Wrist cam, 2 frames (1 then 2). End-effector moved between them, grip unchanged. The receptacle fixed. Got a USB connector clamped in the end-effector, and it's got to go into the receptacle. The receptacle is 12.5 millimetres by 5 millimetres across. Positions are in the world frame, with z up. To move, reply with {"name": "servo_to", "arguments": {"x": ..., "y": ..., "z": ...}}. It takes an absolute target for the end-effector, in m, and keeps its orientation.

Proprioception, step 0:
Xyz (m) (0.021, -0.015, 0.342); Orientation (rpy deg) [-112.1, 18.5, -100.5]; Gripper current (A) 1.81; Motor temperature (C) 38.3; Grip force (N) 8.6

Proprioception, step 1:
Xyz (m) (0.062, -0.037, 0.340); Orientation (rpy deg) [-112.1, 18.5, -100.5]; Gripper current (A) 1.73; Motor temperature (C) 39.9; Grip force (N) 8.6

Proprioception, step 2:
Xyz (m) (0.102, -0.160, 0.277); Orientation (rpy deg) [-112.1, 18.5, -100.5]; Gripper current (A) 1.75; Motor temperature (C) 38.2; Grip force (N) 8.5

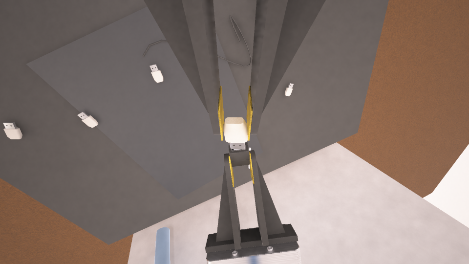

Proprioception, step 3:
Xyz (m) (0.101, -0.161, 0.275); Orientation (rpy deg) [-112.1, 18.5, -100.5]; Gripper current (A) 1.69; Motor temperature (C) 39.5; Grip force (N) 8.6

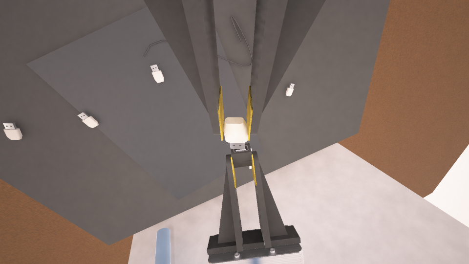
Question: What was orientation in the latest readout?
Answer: [-112.1, 18.5, -100.5]
